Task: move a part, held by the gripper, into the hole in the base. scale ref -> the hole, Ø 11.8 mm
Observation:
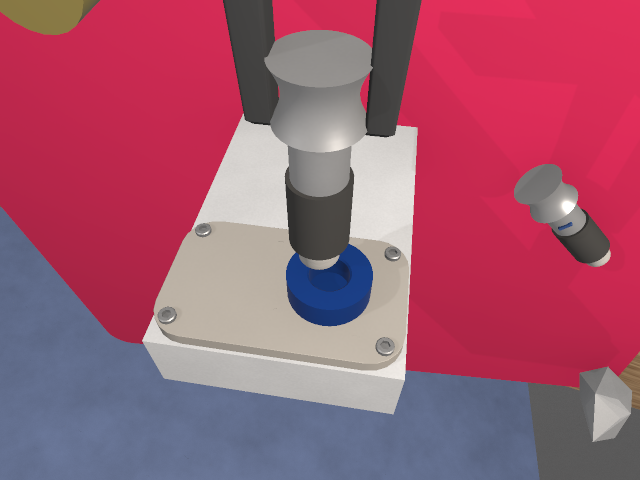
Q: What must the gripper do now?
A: Move the part 0.0030 m right and 0.0036 m to the near side. Then slide it straight in.
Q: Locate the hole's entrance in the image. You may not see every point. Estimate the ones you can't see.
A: [329, 272]
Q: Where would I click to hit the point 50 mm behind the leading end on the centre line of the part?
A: [319, 98]
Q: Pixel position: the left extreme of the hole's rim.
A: [308, 272]
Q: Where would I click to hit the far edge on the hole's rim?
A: [329, 256]
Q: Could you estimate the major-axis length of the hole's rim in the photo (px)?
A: 41 px
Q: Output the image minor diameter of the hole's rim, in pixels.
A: 33 px
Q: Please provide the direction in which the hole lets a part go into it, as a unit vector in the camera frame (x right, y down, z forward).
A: [-0.01, 0.63, 0.78]
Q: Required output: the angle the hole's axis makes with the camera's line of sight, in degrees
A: 37°
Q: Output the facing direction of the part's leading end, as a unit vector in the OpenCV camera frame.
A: [-0.01, 0.63, 0.78]
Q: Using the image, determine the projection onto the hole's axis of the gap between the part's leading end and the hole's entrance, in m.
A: 0.0038 m
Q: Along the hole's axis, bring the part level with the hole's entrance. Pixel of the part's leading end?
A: [319, 262]
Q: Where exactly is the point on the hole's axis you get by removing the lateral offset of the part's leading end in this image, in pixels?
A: [329, 264]
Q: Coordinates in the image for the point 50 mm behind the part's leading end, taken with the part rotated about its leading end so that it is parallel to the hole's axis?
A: [319, 98]
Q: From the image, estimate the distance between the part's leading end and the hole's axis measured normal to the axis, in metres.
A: 0.0047 m
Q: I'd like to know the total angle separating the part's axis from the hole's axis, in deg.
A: 0°
